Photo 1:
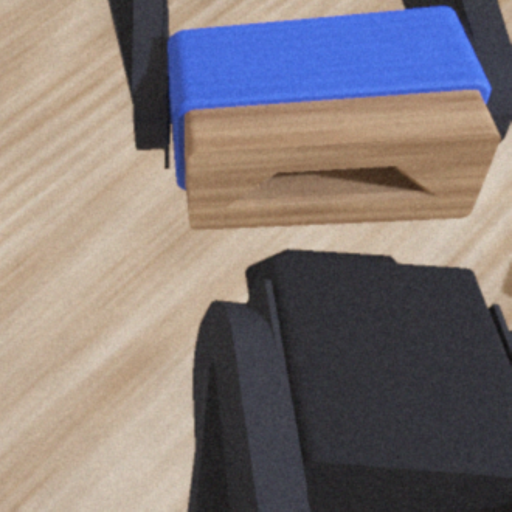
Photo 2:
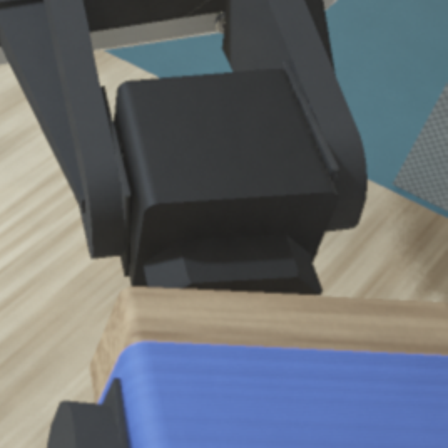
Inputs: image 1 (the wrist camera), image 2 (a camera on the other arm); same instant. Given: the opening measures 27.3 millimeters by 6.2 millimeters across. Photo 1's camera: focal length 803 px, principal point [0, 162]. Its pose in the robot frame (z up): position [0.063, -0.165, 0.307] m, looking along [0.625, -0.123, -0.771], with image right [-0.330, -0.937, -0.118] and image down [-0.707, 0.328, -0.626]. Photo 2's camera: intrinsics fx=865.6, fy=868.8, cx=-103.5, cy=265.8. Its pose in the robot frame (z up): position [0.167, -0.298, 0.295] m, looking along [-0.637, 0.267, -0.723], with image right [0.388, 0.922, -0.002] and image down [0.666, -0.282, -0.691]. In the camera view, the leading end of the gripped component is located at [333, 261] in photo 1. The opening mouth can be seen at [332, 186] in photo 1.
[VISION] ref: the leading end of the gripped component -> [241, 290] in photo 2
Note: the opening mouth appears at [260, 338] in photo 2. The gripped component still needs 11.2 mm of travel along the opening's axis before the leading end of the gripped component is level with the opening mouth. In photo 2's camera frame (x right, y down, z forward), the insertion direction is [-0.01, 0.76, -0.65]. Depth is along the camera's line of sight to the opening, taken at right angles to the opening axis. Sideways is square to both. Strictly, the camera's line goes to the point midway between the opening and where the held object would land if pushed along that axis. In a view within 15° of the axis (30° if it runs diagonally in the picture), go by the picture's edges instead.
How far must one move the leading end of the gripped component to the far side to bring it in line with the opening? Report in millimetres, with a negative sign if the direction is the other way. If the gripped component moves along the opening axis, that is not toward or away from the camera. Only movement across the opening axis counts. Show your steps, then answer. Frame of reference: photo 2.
Photo 2: leading end at [241, 290], opening at [260, 338]
Photo 1: leading end at [333, 261], opening at [332, 186]
Let g be the gap along the axis, d the offset away from photo 2's camera, and s the offset to the right in photo 2
s ≈ -0.5 mm
In photo 2 it looks 7.3 mm out along the axis: 0.84 g - 0.54 d = 7.3
In photo 1 it looks 10.6 mm out along the axis: 0.78 g + 0.44 d - 0.44 s = 10.6
Solving: g = 11.1 mm, d = 3.8 mm
=> -3.8

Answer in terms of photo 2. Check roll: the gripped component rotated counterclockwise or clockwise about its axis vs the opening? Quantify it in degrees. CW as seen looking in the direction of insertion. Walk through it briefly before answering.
Across its leading end, its midline runs from [163, 294] to [320, 285]
Matched to the opening, that would run from [165, 286] to [315, 293]
So it's rolled about 10° clockwise
=> 10° clockwise
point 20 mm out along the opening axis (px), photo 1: [362, 301]
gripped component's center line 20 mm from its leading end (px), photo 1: [365, 389]
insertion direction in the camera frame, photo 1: [0.08, -0.74, 0.66]
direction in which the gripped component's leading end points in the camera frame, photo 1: [0.08, -0.73, 0.68]
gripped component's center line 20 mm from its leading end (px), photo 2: [211, 189]
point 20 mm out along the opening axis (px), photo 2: [224, 227]
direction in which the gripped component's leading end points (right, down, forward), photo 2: [-0.02, 0.78, -0.63]
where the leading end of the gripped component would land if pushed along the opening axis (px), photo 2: [261, 354]
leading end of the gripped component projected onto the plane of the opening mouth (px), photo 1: [319, 201]

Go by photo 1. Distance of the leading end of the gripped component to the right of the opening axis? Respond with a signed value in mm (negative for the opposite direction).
-2.3

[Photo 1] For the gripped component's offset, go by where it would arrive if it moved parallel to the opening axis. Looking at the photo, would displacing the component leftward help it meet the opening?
No
